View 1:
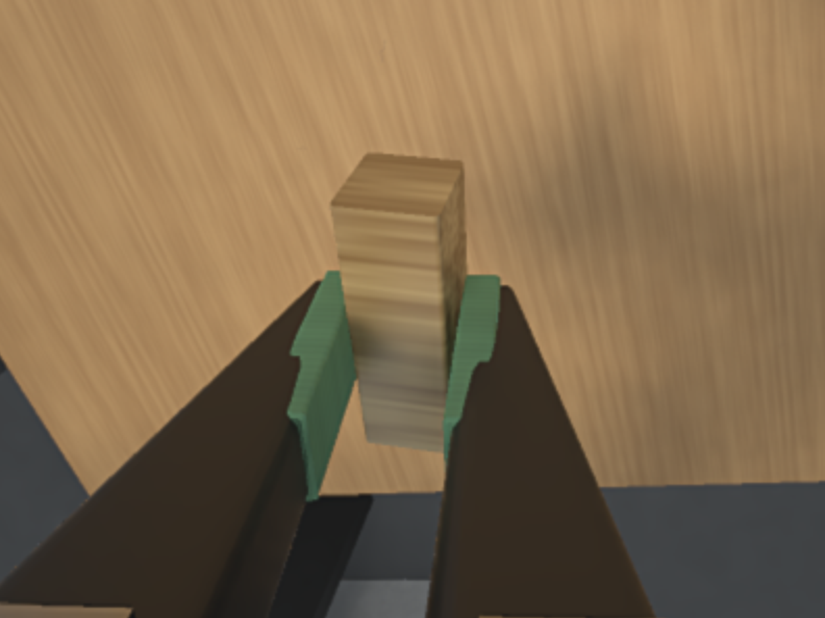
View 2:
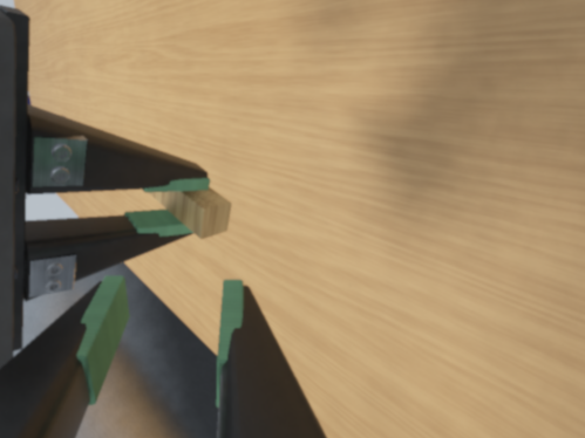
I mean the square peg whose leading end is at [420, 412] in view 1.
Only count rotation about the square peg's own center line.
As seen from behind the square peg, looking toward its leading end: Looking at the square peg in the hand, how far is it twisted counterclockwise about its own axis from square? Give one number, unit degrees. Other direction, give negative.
-8
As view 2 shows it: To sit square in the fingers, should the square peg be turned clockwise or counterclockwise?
clockwise
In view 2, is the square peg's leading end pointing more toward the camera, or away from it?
toward
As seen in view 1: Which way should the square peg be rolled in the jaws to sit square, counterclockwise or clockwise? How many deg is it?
8 degrees counterclockwise
